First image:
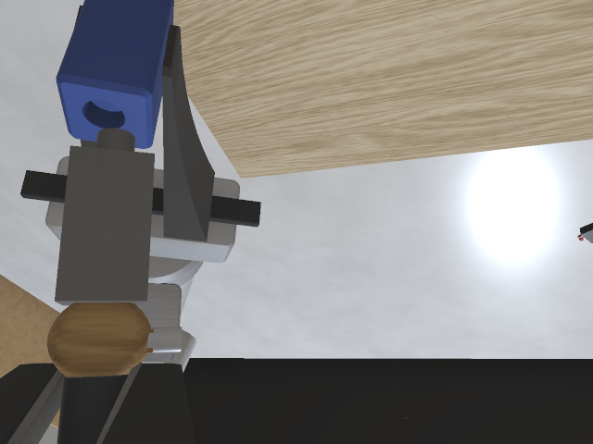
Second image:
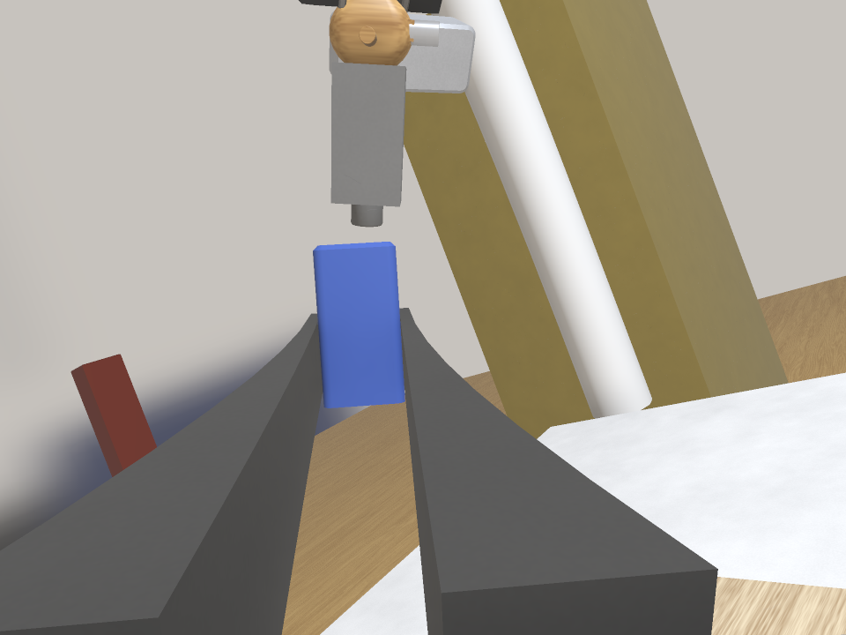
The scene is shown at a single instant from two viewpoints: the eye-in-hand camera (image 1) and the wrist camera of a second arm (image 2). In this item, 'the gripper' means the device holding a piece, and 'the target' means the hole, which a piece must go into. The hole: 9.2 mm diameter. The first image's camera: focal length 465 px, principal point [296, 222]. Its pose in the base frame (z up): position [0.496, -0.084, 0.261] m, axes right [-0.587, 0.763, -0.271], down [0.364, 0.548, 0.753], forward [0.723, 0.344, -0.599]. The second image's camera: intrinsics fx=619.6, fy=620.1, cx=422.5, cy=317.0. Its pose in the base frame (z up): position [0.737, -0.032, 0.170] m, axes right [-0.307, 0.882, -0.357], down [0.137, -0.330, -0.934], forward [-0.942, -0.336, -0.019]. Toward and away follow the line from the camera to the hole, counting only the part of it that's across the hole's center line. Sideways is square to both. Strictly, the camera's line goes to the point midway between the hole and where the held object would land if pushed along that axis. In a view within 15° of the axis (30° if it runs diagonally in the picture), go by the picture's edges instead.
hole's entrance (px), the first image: [103, 115]
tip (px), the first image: [116, 135]
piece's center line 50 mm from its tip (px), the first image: [99, 365]
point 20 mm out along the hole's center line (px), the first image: [83, 186]
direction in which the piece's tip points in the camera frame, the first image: [-0.03, -0.97, 0.25]
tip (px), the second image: [366, 224]
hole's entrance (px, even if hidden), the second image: [353, 245]
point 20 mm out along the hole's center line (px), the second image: [347, 166]
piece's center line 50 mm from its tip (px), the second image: [371, 8]
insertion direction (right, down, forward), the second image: [0.06, 1.00, 0.07]
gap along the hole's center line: 5 mm
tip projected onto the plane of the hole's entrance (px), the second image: [368, 245]
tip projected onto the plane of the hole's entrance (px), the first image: [121, 118]
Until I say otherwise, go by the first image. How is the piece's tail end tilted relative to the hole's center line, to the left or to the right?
right
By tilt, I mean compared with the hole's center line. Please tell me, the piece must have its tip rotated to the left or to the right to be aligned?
To the right.
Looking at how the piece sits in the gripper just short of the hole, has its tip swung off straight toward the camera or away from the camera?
Its tip has swung 14° toward the camera.
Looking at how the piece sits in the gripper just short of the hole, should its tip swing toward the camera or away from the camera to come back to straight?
Its tip should swing 14° away from the camera.
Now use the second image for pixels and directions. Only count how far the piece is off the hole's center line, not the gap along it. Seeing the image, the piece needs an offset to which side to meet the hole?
The left
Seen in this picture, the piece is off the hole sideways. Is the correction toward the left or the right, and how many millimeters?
Toward the left, 4 mm
